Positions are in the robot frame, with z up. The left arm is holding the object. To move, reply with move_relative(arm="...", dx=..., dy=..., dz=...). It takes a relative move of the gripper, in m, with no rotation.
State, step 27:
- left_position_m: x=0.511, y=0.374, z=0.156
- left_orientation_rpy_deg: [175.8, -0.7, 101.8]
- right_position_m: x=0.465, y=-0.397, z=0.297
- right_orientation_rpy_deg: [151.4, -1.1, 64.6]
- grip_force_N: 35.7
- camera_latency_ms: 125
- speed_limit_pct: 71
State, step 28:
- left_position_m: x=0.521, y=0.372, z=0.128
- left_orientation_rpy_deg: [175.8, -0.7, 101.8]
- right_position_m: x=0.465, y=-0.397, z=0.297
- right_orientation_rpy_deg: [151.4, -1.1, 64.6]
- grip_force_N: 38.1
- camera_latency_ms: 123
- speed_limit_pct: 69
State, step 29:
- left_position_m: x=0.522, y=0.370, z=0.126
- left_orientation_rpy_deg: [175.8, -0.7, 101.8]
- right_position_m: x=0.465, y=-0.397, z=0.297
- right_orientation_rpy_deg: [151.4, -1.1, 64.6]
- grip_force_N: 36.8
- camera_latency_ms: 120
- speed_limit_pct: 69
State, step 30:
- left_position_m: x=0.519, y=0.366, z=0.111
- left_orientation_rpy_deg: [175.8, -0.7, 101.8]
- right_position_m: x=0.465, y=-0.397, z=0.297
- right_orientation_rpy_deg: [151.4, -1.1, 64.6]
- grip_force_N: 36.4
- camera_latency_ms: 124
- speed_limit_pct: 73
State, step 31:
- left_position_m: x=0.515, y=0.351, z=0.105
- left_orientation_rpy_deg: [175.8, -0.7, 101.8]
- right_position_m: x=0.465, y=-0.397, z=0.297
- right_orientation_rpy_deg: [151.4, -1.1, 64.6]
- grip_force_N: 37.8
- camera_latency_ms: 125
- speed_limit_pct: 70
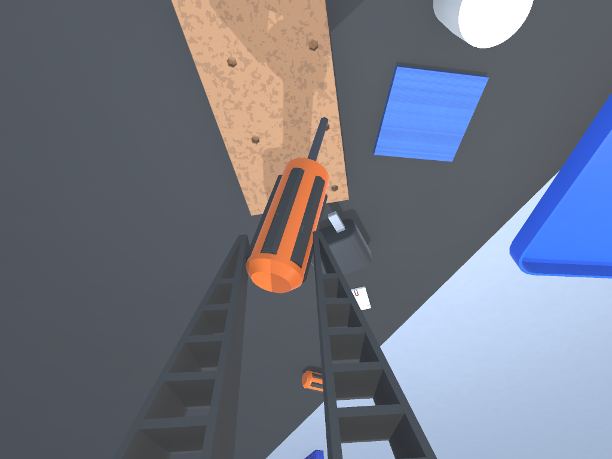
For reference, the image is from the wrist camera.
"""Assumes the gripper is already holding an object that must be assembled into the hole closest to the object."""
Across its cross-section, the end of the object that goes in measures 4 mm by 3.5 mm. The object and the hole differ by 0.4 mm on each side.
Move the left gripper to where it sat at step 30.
move_relative(arm="left", dx=0.004, dy=0.015, dz=0.006)
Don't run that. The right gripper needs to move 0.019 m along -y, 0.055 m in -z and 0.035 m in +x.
move_relative(arm="right", dx=0.035, dy=-0.019, dz=-0.055)
